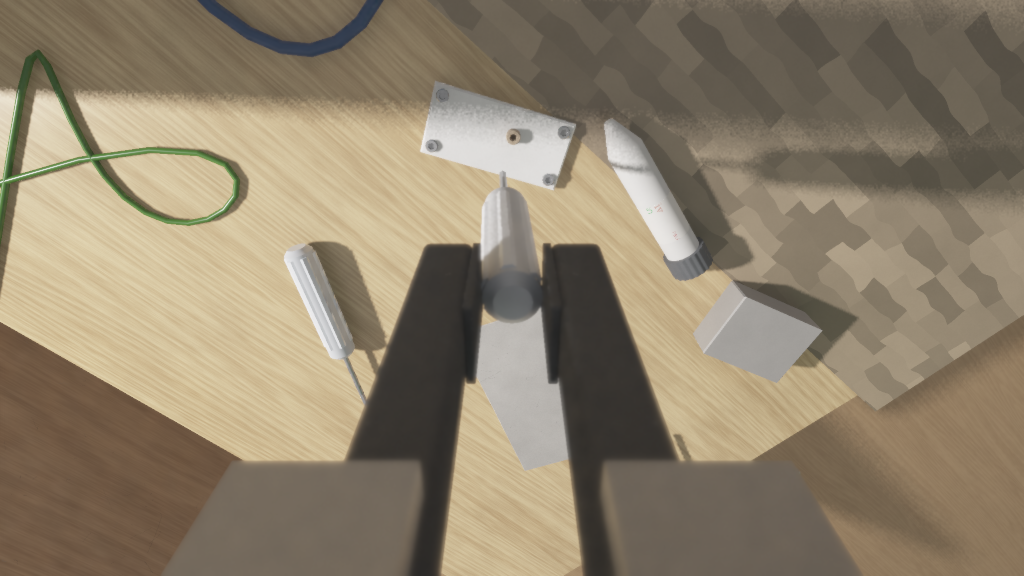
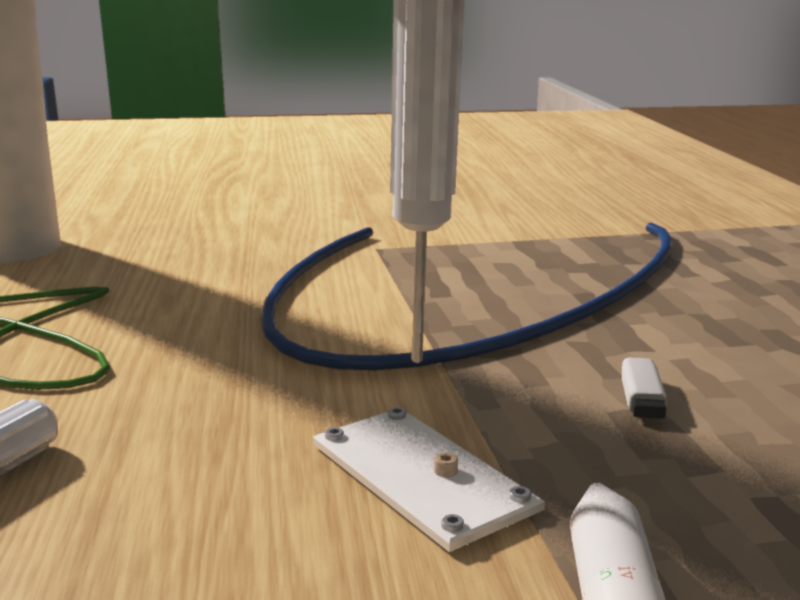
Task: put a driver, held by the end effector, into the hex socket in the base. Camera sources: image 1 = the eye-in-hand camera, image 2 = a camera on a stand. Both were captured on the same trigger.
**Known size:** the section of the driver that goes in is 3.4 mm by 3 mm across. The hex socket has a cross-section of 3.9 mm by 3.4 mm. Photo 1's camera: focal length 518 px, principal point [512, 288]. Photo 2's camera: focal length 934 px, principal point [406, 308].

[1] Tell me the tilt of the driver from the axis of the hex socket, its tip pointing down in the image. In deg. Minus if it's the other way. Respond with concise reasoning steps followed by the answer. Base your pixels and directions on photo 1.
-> Tip at [502, 173]
50 mm back along its center line: [505, 210]
If it were straight, that would be at [500, 208]
The difference has a component of 1.5 px down in the image
At about 2.42 px/mm, that's 1.5 / 2.42 = 0.6 mm
Its tail end leans asin(0.6 / 50) = 1° that way, so its tip points up in the image
So: -1

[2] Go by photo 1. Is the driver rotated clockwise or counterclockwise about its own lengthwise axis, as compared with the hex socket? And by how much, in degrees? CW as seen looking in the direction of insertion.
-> Can't tell exactly from this view: somewhere between 1° counterclockwise and 33° counterclockwise. I'd look again from closer, or from another side.

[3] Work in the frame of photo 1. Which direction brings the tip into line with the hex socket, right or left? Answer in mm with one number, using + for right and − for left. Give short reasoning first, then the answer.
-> Tip at [502, 173], hex socket at [513, 137]
Gap along the axis ≈ 36.5 mm
Pushed straight in, it lands at [503, 155]
Its miss has a component of 9.7 px left
Scale that way ≈ 1.86 px/mm
Offset = 9.7 / 1.86 = 5.2 mm
So: 5.2

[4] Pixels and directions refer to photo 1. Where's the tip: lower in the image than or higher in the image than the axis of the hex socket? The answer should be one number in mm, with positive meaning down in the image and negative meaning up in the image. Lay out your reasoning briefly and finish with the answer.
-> Tip at [502, 173], hex socket at [513, 137]
Gap along the axis ≈ 36.5 mm
Pushed straight in, it lands at [503, 155]
Its miss has a component of 17.6 px down in the image
Scale that way ≈ 1.88 px/mm
Offset = 17.6 / 1.88 = 9.4 mm
So: 9.4
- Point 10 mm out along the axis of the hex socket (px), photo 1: [513, 141]
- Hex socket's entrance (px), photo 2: [446, 457]
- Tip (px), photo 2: [417, 360]
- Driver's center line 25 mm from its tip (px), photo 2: [419, 284]
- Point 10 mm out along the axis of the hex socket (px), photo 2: [446, 430]
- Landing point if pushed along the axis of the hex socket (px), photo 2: [416, 464]

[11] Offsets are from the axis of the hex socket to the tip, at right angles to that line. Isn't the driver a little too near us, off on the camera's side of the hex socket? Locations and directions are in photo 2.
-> Yes

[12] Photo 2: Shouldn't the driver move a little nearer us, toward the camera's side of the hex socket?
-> No
